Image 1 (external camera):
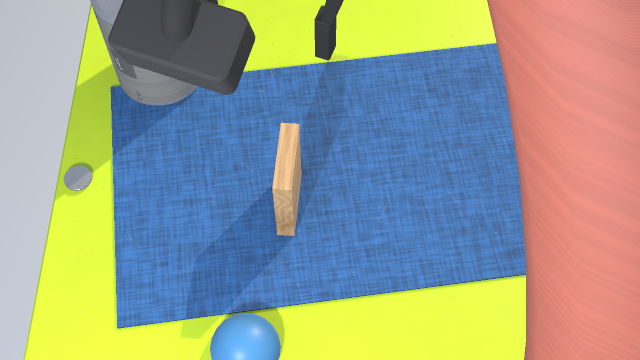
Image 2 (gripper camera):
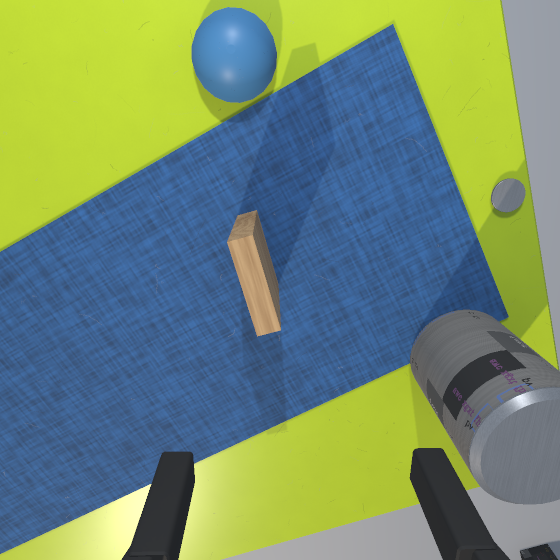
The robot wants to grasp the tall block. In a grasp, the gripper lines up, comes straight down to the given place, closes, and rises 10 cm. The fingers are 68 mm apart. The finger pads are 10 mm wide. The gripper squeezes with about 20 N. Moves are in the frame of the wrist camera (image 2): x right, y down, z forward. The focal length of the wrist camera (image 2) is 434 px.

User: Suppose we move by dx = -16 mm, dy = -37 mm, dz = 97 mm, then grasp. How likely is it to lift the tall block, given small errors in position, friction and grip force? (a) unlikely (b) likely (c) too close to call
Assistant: c

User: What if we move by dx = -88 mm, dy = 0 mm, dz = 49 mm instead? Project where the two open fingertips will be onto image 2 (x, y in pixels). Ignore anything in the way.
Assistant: (10, 416) and (171, 414)

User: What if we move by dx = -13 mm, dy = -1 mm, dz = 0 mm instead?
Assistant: (152, 462) and (368, 459)
